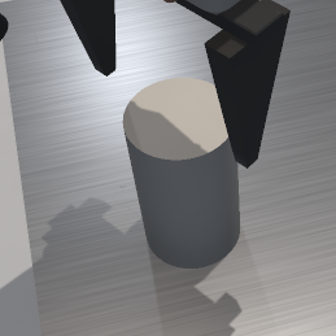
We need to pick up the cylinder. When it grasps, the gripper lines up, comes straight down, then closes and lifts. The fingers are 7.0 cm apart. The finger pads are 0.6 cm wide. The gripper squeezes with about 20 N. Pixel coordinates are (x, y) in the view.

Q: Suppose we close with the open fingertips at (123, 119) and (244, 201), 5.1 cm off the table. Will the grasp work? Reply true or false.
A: true
